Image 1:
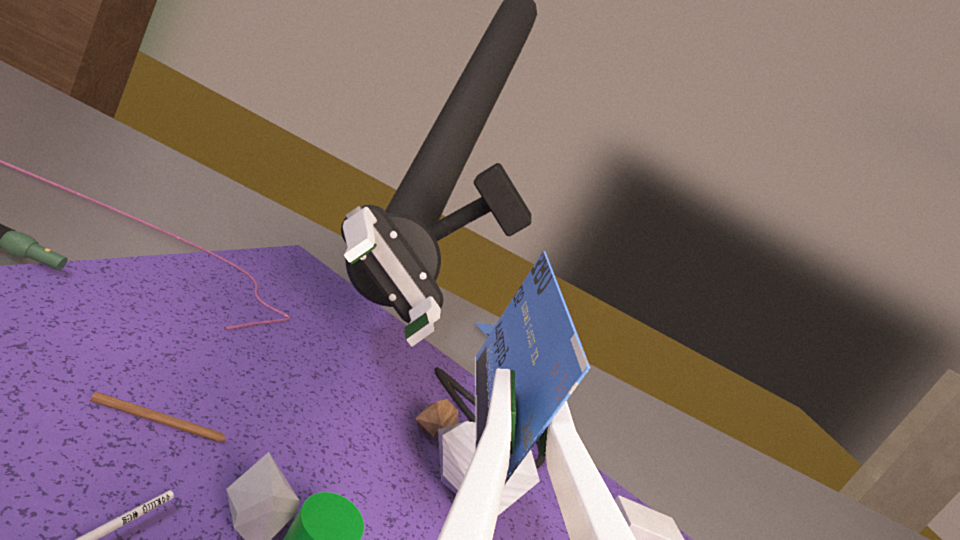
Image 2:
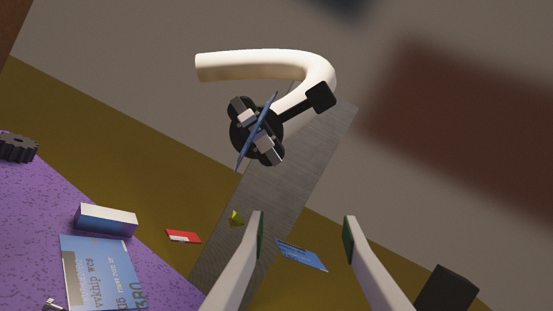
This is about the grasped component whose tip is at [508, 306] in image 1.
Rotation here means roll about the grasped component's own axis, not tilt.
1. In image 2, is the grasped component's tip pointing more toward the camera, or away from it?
toward
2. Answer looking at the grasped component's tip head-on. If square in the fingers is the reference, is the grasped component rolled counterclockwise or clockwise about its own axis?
counterclockwise
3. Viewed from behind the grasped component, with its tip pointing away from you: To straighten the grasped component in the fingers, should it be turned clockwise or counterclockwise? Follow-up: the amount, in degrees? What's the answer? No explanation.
counterclockwise, 28°
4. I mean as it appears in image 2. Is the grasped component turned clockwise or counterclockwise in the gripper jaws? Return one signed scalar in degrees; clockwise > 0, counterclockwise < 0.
-28
